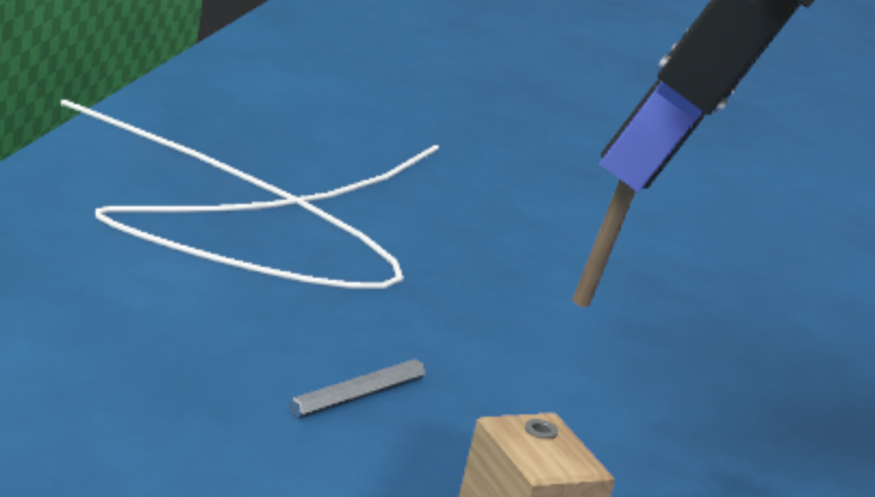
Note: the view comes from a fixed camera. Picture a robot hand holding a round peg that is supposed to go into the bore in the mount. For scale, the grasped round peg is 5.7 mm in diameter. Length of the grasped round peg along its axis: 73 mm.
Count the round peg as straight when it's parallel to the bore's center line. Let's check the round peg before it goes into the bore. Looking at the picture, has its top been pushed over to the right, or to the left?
Right
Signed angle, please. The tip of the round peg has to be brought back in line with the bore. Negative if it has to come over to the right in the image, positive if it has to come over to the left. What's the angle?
-6°
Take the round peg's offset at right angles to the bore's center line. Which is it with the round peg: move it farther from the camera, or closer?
Move it closer to the camera, 6.1 mm.
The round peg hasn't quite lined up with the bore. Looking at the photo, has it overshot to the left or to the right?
It has overshot to the right.
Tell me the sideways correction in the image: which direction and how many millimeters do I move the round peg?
Left, 2.2 mm
